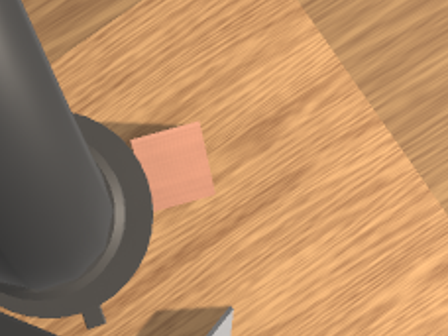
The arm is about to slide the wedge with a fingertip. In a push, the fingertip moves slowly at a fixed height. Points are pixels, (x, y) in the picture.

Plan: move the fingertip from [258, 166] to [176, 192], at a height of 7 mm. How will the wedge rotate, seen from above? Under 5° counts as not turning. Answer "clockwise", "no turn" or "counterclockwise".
clockwise

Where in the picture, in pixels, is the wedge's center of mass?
[170, 158]

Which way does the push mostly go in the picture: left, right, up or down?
left
